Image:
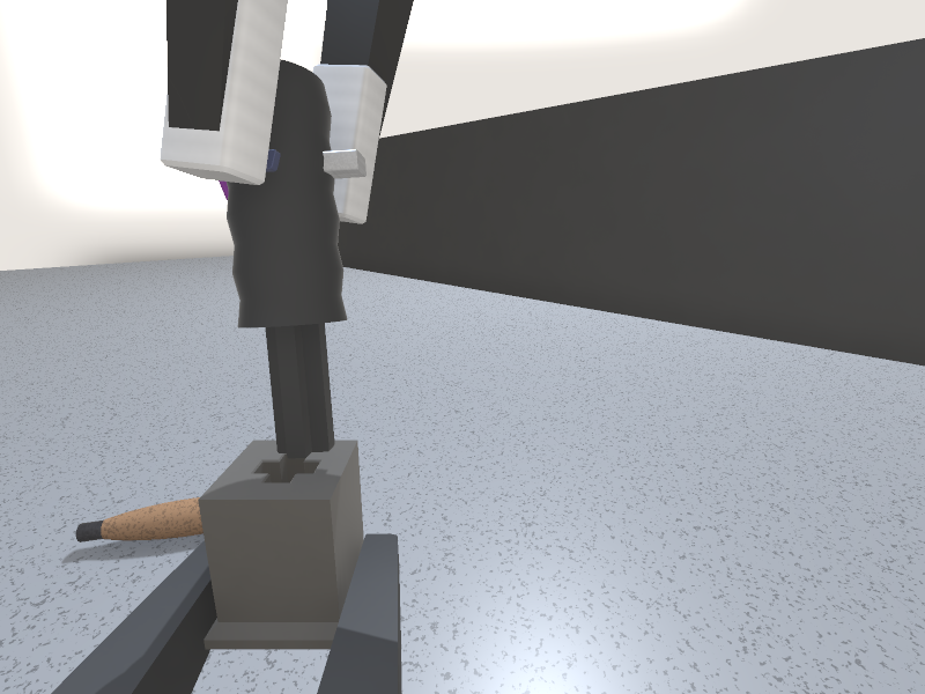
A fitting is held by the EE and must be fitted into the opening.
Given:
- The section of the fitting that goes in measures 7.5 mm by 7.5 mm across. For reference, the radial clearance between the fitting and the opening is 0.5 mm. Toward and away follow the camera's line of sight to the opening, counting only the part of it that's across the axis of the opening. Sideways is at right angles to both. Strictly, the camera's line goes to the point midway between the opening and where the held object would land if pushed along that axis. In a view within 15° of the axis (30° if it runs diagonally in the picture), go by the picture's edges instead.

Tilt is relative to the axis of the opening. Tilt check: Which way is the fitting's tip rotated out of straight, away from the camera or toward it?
The tip is rotated 10° toward the camera.
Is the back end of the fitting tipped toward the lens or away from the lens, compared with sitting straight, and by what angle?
Away from the lens, 10°
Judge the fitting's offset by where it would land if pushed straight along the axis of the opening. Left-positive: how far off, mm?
-2.9 mm
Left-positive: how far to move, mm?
2.9 mm
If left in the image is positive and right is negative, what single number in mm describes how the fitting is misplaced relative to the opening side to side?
-2.9 mm
